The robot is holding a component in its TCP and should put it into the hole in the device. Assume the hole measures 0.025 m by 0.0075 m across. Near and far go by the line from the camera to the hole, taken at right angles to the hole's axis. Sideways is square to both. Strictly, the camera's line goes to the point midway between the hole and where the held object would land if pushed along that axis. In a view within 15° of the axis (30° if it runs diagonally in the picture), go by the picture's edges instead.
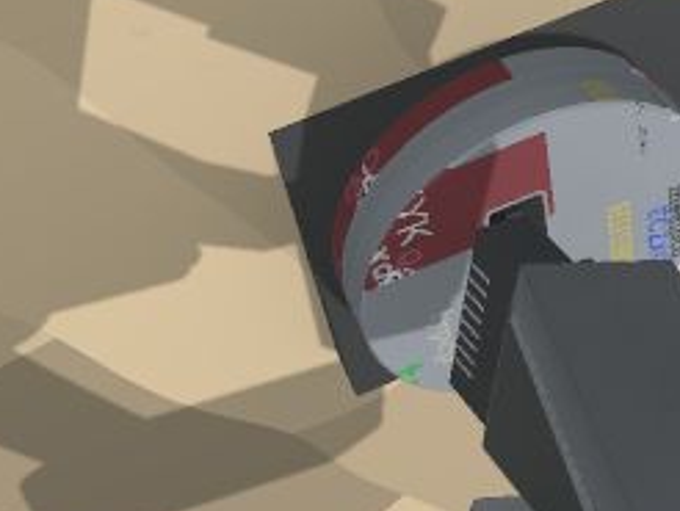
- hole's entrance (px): [524, 266]
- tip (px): [485, 300]
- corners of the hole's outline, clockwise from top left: [487, 214], [542, 192], [557, 313], [508, 334]
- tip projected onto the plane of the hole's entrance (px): [457, 253]
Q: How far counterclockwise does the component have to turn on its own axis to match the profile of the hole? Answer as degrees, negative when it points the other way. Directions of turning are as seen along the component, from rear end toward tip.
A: 19
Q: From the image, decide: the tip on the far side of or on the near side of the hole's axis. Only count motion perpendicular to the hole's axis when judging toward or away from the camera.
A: near side
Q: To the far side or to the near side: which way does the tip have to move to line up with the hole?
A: far side
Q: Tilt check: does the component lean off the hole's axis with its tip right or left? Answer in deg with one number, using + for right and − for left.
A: -10
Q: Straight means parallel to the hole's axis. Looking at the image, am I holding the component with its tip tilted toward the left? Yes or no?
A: Yes
